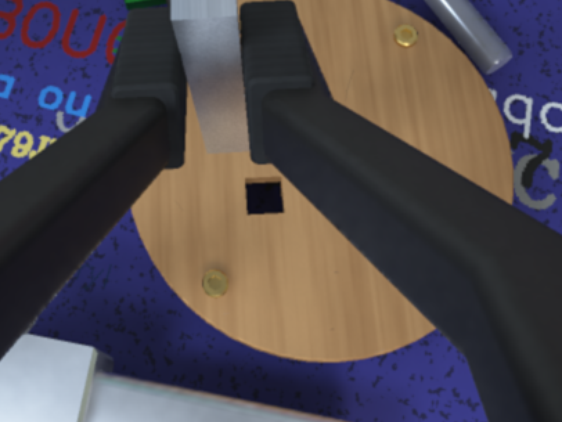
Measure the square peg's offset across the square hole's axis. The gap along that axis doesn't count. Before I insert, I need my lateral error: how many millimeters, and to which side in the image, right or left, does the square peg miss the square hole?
8 mm, left
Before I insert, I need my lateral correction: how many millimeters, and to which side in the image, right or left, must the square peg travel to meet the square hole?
8 mm, right
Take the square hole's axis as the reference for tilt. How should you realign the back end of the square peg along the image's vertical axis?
Tilt it up
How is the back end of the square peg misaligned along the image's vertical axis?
Tilted down
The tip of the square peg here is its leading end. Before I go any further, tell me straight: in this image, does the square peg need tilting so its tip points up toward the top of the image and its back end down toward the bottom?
No
